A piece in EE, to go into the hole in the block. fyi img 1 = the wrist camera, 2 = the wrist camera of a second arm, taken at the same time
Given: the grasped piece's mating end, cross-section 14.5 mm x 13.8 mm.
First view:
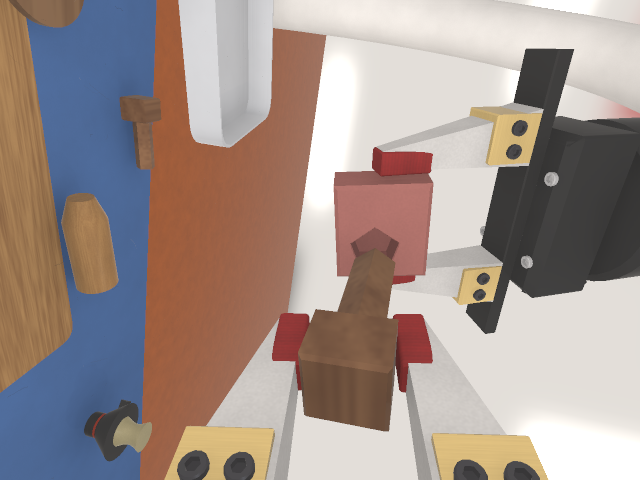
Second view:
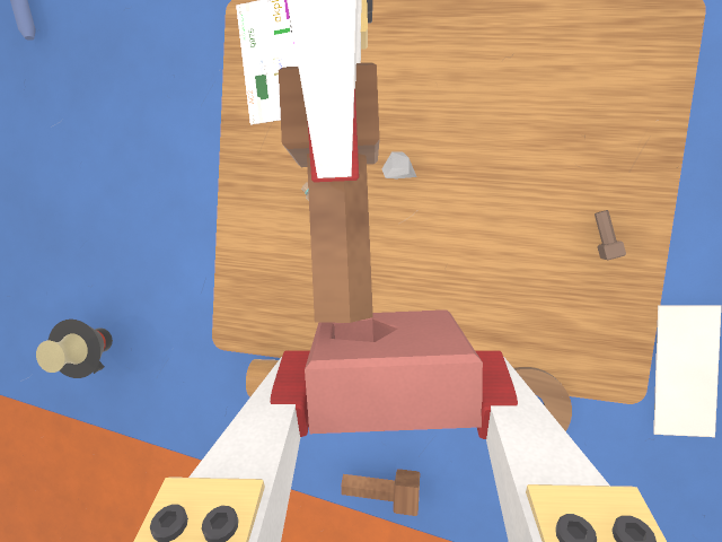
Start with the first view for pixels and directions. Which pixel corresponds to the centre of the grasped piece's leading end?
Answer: (374, 266)
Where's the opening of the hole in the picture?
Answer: (374, 250)
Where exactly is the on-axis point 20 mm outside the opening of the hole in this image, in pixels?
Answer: (378, 282)
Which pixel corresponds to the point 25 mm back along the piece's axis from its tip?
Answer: (364, 309)
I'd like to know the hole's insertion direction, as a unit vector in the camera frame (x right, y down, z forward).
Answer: [0.06, -0.48, 0.88]
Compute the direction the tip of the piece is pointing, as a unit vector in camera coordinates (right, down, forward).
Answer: [0.25, -0.47, 0.85]
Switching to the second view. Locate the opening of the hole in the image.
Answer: (362, 329)
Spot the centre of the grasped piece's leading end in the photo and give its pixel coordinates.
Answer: (341, 318)
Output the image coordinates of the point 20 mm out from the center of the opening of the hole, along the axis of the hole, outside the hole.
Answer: (358, 249)
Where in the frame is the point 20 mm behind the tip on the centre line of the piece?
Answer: (338, 237)
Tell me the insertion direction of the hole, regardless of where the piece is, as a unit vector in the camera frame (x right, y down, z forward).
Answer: [0.04, 0.98, 0.21]
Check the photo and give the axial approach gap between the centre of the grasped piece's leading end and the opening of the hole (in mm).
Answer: 2.9 mm
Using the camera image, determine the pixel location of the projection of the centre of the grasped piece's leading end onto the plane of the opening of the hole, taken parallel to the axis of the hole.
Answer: (342, 329)
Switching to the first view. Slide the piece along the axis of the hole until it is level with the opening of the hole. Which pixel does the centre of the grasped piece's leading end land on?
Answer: (374, 262)
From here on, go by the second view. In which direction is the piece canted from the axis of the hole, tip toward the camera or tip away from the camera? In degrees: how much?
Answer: Toward, 11 degrees
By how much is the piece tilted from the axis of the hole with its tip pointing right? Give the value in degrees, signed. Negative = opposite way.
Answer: 0
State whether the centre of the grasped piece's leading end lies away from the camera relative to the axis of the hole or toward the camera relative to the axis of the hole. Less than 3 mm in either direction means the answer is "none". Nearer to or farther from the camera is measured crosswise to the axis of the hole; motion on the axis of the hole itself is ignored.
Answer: none
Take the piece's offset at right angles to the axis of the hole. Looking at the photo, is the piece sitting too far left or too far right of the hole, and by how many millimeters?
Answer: Too far left, 4.8 mm
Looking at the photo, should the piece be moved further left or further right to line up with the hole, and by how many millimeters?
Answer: Further right, 4.8 mm
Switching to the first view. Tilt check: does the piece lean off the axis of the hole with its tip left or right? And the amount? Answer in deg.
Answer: Right, 11 degrees
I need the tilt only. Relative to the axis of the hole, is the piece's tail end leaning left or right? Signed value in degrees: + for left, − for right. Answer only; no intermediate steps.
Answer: +11
